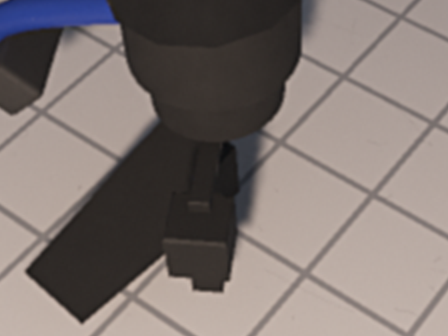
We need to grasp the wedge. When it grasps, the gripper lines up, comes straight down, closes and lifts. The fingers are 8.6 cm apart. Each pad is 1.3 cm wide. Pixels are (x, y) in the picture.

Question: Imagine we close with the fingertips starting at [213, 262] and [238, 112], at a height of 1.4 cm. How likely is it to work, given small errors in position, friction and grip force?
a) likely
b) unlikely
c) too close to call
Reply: b
